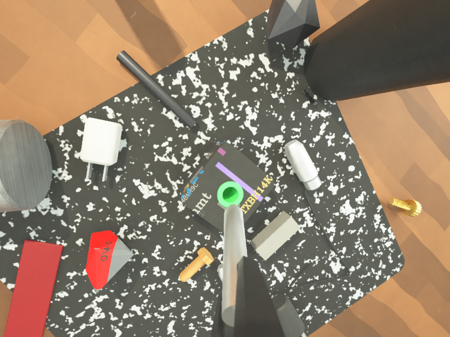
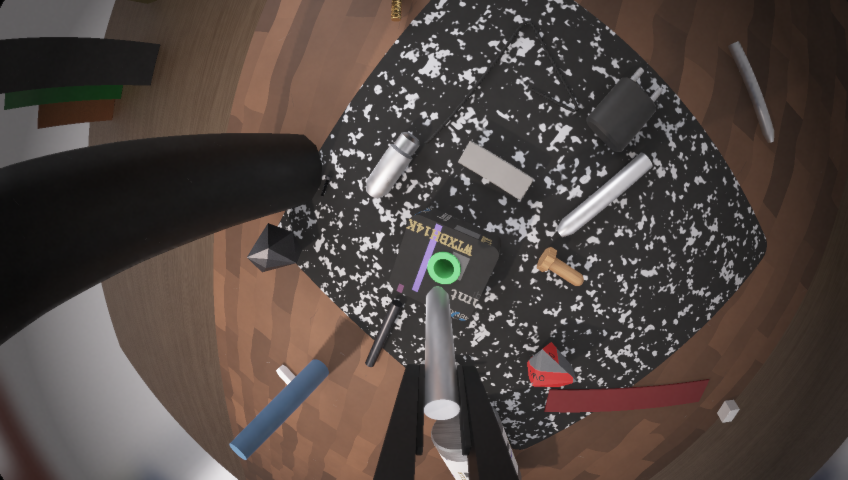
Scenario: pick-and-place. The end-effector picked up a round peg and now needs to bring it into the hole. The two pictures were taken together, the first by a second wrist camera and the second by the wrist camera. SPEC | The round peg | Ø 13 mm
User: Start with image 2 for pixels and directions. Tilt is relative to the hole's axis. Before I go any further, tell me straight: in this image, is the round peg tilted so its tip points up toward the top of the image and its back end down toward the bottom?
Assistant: Yes

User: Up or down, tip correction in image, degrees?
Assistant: Down 6°

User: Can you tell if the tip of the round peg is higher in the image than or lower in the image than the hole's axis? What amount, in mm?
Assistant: Lower, 3.2 mm

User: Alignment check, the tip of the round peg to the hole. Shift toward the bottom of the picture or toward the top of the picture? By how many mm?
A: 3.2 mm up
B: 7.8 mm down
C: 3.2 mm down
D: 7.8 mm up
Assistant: A
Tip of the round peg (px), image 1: (233, 207)
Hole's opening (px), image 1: (230, 194)
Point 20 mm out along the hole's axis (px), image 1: (235, 201)
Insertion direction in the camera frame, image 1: [-0.19, -0.15, 0.97]
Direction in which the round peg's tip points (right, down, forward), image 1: [0.01, -0.37, 0.93]
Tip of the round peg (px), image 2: (437, 291)
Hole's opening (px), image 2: (443, 268)
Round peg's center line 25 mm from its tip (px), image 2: (438, 316)
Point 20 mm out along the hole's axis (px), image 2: (436, 279)
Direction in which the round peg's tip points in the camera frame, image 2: [0.01, -0.37, 0.93]
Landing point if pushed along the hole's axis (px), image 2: (448, 273)
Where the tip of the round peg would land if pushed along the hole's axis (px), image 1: (225, 197)
